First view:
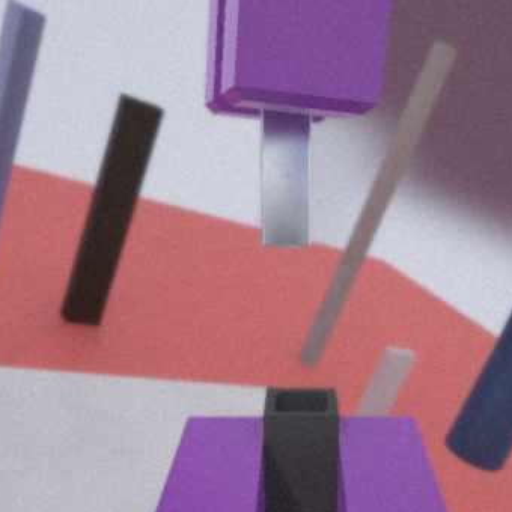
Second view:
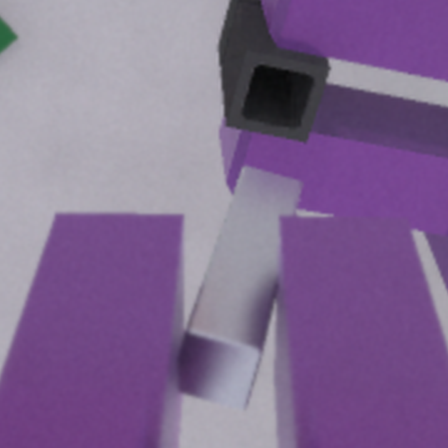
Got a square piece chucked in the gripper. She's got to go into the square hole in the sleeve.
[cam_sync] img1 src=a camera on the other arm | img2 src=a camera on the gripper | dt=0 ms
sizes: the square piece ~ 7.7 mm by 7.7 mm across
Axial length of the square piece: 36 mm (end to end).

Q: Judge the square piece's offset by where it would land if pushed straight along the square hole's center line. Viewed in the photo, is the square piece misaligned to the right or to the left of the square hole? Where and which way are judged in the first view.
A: Left
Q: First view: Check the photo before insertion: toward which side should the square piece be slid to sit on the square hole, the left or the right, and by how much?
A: The right, 2 mm
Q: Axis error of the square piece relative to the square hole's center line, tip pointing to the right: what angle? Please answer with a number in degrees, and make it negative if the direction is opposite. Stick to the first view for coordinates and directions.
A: 0
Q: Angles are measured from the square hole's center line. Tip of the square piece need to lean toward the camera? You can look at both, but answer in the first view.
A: No
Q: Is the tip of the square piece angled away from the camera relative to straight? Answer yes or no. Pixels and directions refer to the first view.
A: no
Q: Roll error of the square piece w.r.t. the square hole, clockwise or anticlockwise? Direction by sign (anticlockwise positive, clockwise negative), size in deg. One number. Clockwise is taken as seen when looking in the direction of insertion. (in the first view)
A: 1
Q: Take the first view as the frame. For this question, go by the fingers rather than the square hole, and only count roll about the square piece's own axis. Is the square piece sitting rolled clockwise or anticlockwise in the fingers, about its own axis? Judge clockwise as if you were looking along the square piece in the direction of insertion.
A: Clockwise
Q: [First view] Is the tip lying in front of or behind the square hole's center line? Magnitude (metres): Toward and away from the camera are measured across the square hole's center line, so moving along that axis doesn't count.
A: Behind, 0.003 m
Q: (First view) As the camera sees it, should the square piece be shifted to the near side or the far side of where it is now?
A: the near side
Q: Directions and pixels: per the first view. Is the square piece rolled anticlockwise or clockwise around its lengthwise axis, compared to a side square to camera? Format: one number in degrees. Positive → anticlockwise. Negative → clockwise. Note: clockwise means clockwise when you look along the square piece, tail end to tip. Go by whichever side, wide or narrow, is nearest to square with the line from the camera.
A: 0
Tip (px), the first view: (286, 246)
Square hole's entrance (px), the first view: (301, 400)
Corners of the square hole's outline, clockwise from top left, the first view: (276, 391), (326, 391), (328, 411), (274, 411)
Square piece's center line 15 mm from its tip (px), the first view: (286, 148)
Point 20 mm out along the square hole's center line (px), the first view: (301, 284)
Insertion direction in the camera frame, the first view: [0.00, 0.93, 0.37]
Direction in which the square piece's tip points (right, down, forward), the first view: [0.00, 0.99, 0.16]
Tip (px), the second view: (266, 199)
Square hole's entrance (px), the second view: (277, 97)
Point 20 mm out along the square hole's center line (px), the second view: (290, 166)
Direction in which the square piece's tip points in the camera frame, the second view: [0.17, -0.42, 0.89]
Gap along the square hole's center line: 0.025 m
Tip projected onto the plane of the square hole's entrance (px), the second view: (253, 108)
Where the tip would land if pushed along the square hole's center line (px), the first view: (287, 394)
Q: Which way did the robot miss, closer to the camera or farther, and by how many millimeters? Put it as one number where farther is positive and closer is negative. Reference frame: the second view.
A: +1 mm
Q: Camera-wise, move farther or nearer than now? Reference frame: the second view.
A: Nearer
